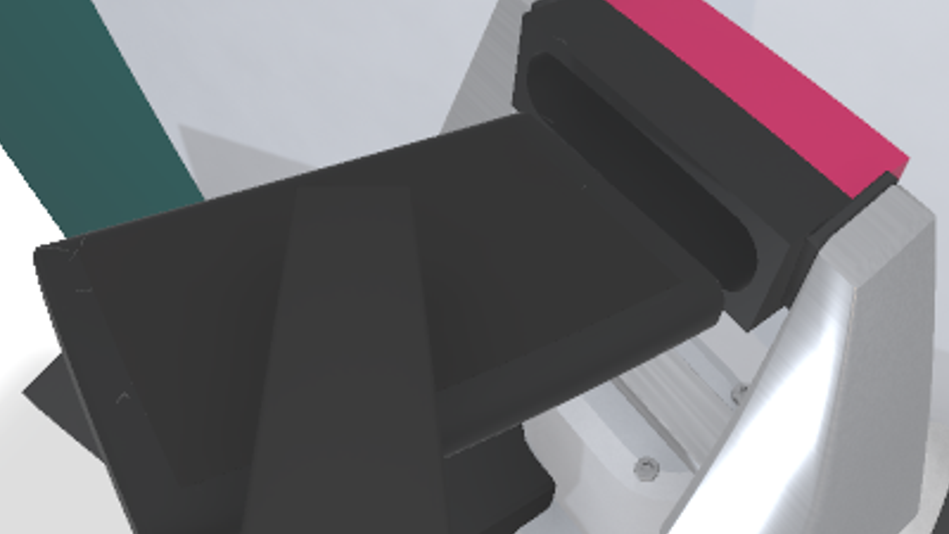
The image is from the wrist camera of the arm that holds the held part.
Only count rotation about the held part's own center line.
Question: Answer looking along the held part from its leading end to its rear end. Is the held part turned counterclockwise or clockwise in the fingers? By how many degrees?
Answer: Clockwise, 5°

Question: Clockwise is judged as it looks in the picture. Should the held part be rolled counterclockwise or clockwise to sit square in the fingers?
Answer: Clockwise
